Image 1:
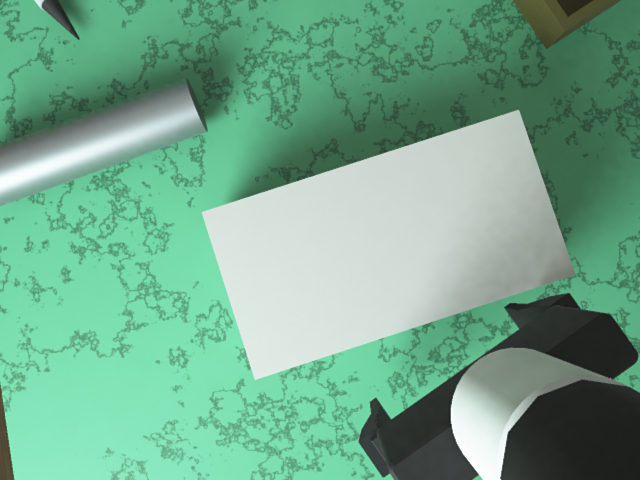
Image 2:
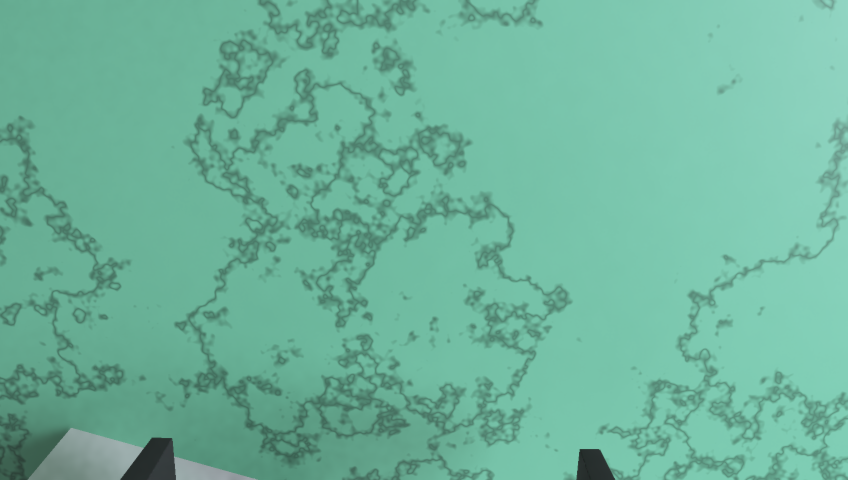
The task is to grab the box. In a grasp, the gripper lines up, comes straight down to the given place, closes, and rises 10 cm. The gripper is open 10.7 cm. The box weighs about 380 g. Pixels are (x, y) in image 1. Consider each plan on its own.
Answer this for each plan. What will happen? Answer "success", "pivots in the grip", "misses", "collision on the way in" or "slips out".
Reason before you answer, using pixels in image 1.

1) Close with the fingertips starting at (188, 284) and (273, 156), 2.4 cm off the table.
Way in: clear.
The fingers overlap it by 4.0 cm from their tips.
They meet a corner or a slope.
That's too steep for friction to hold.
Answer: slips out

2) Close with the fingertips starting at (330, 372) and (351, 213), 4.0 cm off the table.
Way in: a finger hits the box at (338, 208).
Answer: collision on the way in
